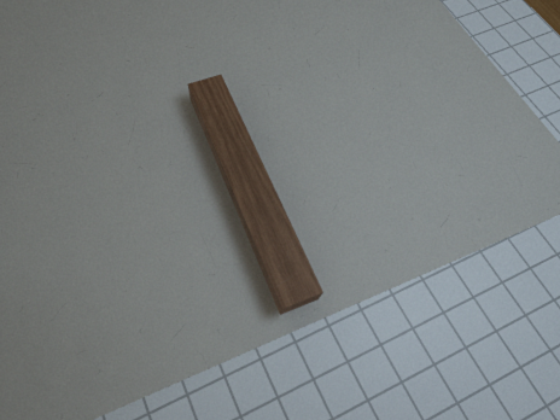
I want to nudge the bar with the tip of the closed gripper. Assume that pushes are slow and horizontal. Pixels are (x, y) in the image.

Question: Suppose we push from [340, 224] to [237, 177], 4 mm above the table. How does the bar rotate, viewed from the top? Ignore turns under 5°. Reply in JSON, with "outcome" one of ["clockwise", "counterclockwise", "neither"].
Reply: {"outcome": "neither"}
